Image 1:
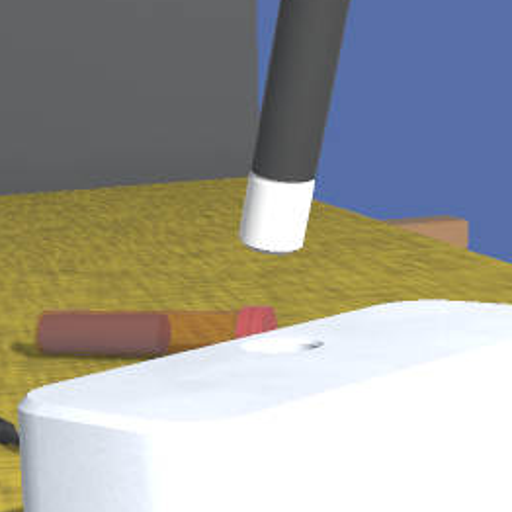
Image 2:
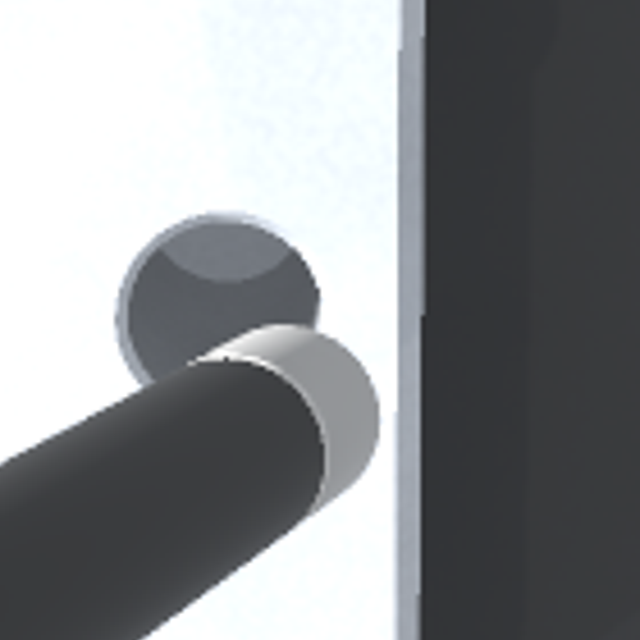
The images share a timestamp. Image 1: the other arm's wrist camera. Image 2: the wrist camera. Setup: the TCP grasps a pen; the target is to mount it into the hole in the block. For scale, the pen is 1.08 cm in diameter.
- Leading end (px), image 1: x=269, y=245
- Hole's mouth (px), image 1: x=282, y=344
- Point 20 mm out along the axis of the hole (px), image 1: x=280, y=227
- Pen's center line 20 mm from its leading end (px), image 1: x=290, y=130
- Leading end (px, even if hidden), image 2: x=293, y=413
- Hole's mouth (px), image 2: x=224, y=318
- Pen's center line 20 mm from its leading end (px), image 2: x=189, y=478
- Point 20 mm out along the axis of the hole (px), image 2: x=222, y=393
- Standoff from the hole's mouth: 0.0166 m
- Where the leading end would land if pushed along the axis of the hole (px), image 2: x=289, y=350
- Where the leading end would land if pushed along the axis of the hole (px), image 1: x=271, y=341

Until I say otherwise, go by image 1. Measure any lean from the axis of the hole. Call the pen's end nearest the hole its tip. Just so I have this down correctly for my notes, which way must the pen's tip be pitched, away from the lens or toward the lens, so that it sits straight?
Toward

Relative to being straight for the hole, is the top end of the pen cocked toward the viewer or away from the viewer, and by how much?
Toward the viewer, 13.2°

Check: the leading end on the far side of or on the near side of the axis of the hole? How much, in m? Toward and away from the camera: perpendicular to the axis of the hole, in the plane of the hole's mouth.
0.0041 m to the far side

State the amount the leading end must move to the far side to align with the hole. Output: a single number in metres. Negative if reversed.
-0.0041

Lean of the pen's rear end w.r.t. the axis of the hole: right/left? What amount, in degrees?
10.6 degrees right

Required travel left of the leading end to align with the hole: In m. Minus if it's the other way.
-0.0018

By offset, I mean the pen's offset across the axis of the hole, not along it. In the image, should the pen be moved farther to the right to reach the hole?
Yes
